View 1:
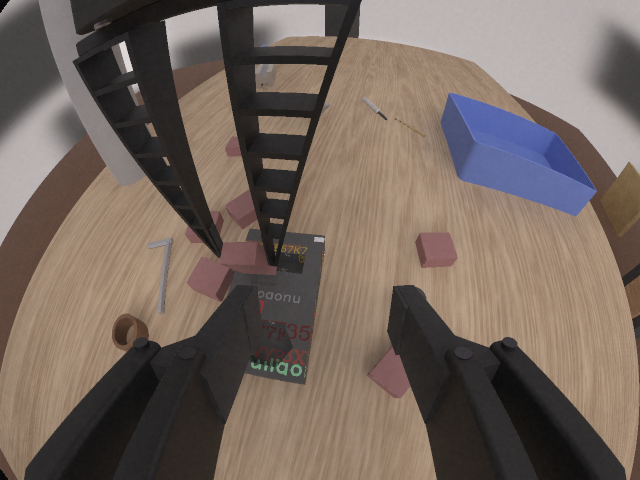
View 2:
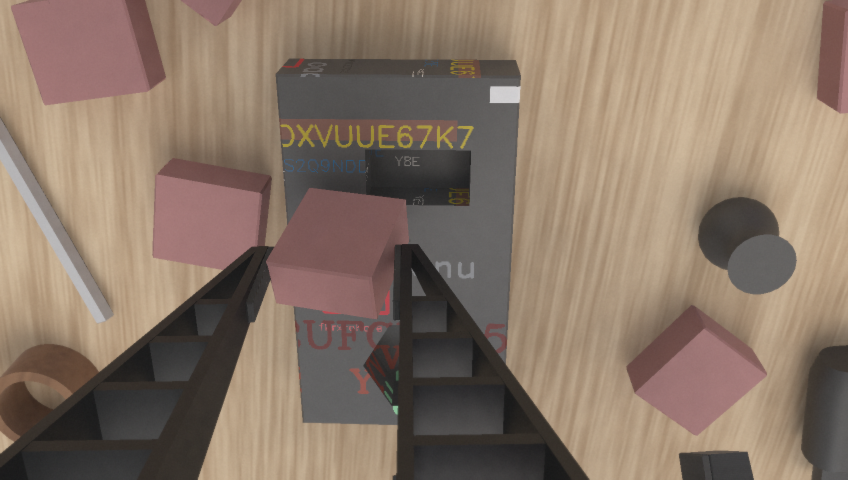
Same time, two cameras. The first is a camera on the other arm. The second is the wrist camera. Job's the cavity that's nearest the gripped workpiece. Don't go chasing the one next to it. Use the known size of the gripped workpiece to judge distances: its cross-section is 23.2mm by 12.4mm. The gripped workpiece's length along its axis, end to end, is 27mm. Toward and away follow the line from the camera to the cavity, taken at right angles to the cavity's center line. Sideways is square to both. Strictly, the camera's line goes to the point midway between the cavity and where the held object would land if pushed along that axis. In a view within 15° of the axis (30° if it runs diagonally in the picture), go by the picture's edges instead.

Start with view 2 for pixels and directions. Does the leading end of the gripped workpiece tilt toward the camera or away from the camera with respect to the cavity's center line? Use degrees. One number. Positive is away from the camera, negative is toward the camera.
-19.3
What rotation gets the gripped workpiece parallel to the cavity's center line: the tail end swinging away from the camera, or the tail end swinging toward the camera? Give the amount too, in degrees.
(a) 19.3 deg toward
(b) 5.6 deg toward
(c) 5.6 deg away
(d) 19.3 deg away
a
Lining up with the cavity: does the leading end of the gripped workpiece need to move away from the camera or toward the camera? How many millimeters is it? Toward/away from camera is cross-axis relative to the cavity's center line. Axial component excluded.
toward, 9 mm
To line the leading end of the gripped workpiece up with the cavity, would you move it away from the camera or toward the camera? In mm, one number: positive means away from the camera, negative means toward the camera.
-9
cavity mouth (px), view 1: [284, 262]
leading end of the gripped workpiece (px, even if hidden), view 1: [261, 264]
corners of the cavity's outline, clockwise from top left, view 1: [269, 251], [305, 255], [301, 273], [264, 269]
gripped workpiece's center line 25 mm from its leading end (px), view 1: [238, 253]
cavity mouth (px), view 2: [417, 177]
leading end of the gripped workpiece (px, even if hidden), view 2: [360, 213]
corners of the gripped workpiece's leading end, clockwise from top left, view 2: [312, 188], [404, 199], [407, 237], [319, 225]
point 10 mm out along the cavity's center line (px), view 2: [415, 193]
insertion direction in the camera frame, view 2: [0.05, -0.42, 0.91]
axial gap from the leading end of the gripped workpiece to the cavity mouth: 6 mm
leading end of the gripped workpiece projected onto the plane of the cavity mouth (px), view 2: [362, 204]
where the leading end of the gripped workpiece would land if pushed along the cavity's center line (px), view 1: [262, 269]
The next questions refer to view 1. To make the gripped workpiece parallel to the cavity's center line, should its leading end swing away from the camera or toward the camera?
toward
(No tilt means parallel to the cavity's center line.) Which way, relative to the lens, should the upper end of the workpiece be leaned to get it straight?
Away from the lens
